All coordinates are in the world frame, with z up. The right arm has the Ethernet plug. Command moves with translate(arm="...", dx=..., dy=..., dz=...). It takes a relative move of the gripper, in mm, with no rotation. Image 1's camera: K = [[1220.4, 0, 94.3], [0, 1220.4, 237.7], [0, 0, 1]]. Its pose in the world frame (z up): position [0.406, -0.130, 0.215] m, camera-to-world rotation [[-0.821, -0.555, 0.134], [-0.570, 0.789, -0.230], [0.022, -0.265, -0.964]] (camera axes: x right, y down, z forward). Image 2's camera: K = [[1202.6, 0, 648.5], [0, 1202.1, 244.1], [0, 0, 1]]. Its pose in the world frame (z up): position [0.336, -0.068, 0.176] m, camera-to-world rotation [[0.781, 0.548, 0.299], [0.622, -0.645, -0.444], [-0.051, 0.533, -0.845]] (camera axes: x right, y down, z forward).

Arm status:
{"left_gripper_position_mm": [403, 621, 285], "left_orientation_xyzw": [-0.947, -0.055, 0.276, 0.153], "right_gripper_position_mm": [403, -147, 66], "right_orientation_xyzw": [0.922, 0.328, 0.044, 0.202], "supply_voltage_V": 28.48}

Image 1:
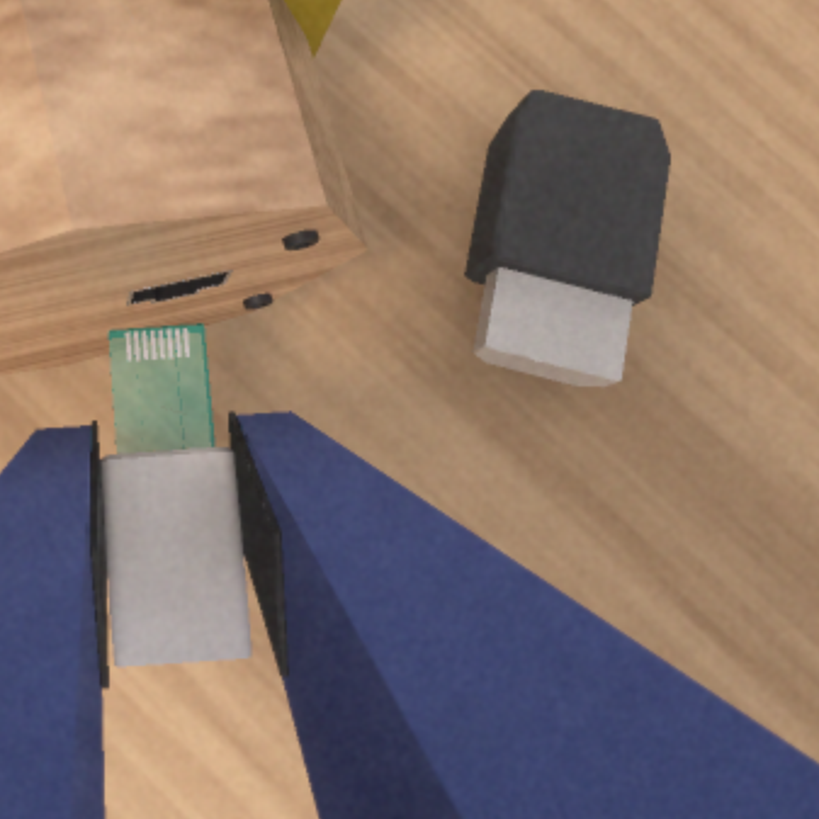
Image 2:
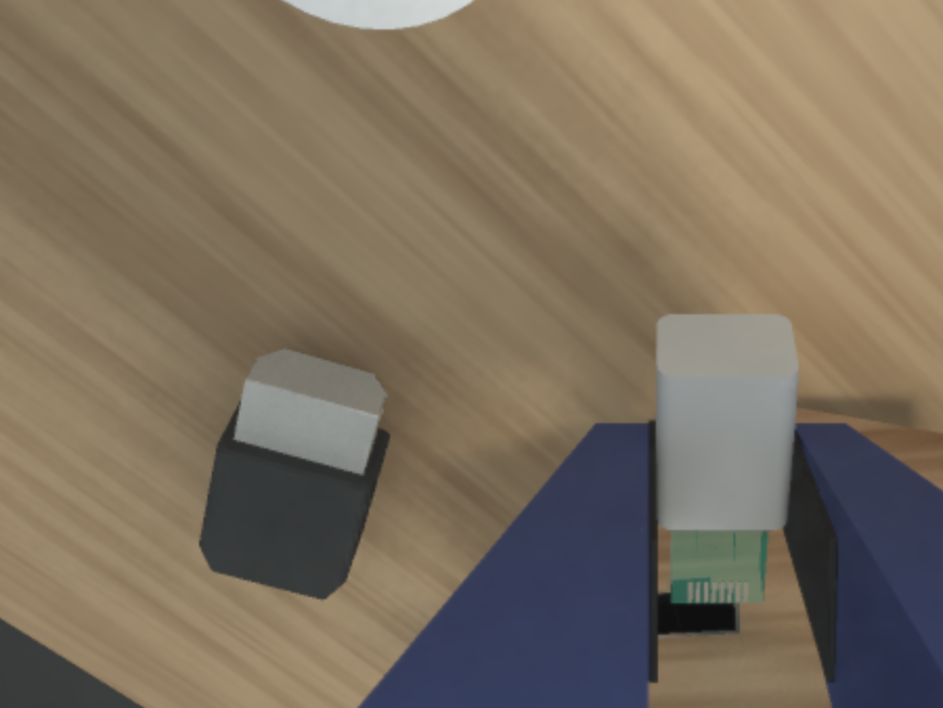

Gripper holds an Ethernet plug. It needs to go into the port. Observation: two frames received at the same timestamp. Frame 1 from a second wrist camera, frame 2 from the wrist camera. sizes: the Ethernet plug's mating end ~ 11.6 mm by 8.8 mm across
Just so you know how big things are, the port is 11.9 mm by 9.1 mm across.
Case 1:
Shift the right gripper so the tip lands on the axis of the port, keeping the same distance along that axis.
translate(arm="right", dx=-3, dy=-3, dz=0)
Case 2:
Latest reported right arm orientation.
[0.922, 0.328, 0.044, 0.202]
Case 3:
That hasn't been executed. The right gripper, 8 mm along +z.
translate(arm="right", dx=0, dy=0, dz=8)
